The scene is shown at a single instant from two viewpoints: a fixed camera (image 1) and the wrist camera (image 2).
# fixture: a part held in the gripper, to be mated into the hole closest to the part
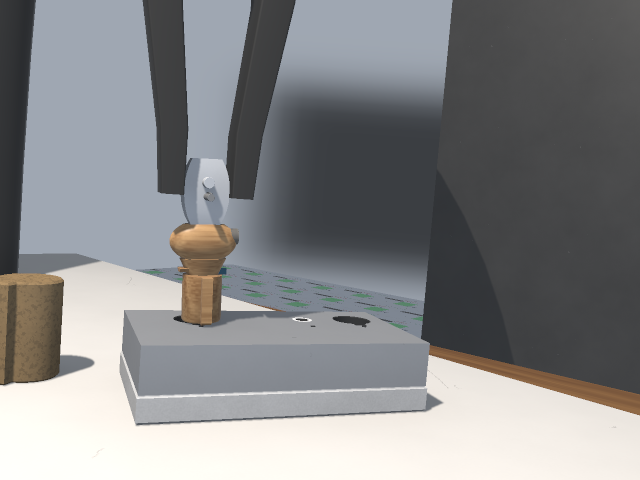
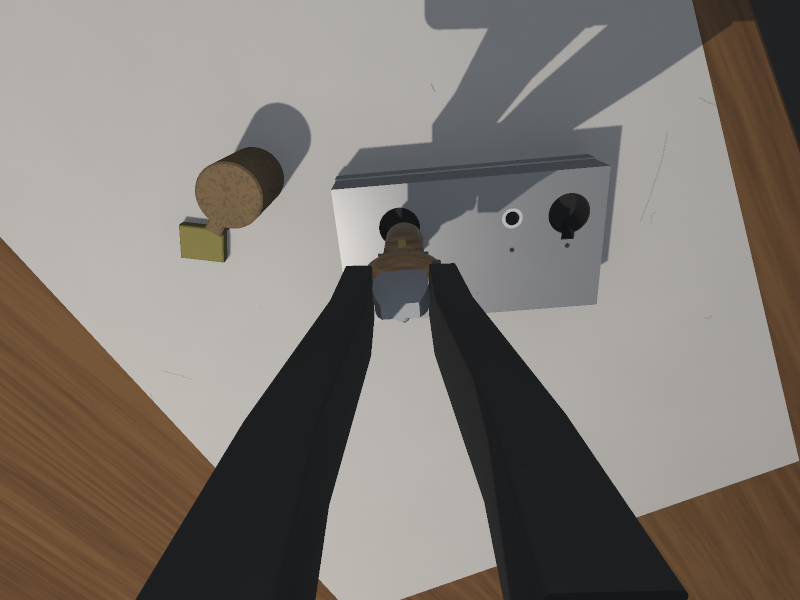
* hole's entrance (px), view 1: x=194, y=319
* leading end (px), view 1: x=200, y=319
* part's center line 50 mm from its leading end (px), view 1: x=204, y=199
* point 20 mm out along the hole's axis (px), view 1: x=197, y=272
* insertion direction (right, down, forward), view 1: [-0.08, 0.99, 0.08]
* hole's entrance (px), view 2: x=399, y=227
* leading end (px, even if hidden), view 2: x=404, y=240
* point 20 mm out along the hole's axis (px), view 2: x=400, y=242
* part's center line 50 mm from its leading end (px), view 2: x=401, y=288
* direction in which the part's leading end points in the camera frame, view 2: [0.03, -0.44, 0.90]
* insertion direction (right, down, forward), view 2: [-0.01, -0.43, 0.90]
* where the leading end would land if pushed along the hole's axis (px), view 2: x=404, y=239
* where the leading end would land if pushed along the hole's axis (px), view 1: x=200, y=321

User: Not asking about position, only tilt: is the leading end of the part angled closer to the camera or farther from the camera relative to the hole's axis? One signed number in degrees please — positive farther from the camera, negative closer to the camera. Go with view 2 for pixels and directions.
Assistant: -1

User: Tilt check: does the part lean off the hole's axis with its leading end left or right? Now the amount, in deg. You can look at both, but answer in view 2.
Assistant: right, 2 degrees

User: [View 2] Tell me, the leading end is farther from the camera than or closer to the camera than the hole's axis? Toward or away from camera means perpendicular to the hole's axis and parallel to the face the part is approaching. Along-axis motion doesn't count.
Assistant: farther

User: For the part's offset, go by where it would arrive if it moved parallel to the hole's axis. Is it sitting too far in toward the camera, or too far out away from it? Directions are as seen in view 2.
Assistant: Too far out away from it

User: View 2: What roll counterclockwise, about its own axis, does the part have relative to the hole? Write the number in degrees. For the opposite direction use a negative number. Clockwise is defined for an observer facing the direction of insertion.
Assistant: 1
